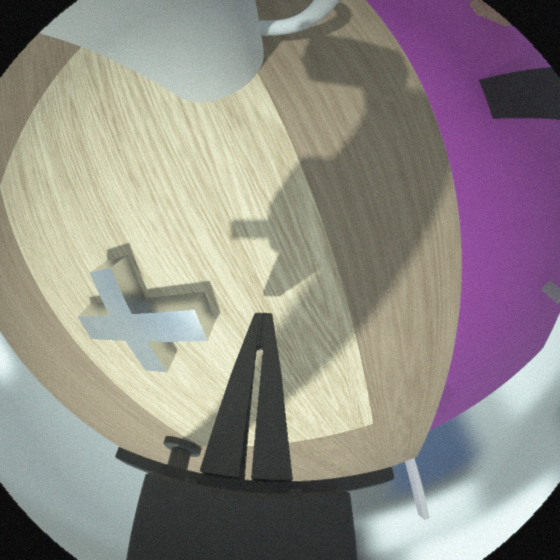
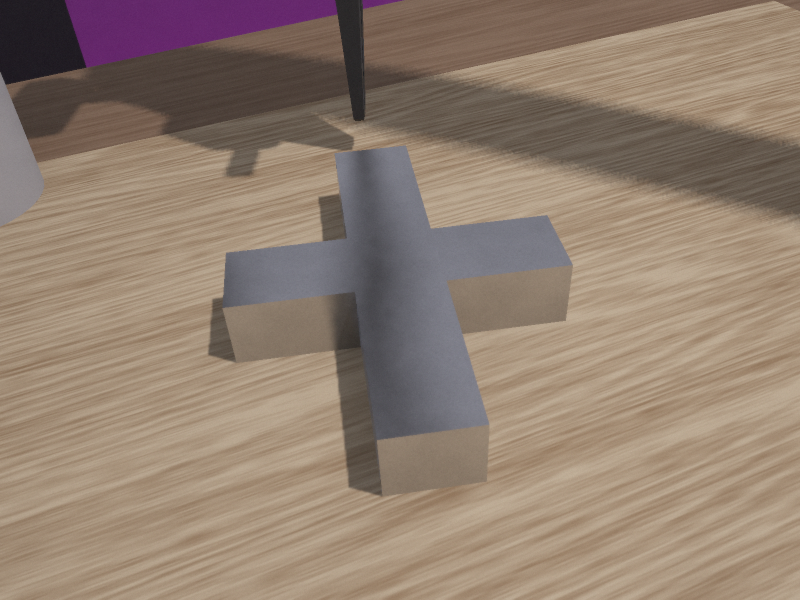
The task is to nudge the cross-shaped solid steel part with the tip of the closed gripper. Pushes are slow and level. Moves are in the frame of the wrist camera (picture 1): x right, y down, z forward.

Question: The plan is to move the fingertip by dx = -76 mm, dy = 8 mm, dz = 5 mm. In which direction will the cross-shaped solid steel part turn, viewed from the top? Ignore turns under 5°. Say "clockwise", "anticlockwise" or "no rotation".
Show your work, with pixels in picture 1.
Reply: The push goes from (263, 314) to (170, 320).
In picture 1, it goes mostly left.
The center of mass is at (134, 320).
The push's line passes through the center of mass.
Pushing left, through the center of mass, slides it with almost no turn.
Answer: no rotation
